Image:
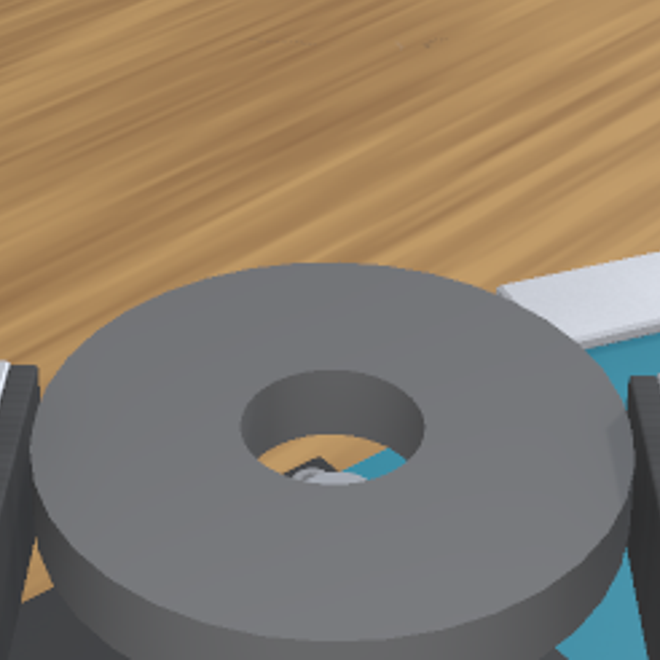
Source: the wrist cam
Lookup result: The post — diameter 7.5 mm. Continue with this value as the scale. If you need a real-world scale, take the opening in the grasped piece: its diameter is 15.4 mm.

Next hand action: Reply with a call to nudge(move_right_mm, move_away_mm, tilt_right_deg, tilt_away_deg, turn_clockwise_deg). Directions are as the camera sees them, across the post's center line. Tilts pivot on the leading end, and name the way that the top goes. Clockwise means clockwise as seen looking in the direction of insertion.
nudge(0.5, 0.8, 0, 0, 0)

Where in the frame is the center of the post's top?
[337, 500]

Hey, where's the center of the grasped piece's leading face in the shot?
[331, 491]

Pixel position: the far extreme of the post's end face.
[338, 471]

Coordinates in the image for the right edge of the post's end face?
[381, 500]

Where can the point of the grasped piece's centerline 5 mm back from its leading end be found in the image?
[332, 442]

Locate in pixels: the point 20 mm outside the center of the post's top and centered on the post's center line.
[341, 298]

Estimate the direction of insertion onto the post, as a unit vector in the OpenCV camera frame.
[-0.01, 0.94, 0.35]

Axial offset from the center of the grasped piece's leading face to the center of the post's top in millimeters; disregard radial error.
1.5 mm

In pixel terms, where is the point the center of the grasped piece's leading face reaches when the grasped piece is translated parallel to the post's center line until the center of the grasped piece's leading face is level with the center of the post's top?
[331, 505]
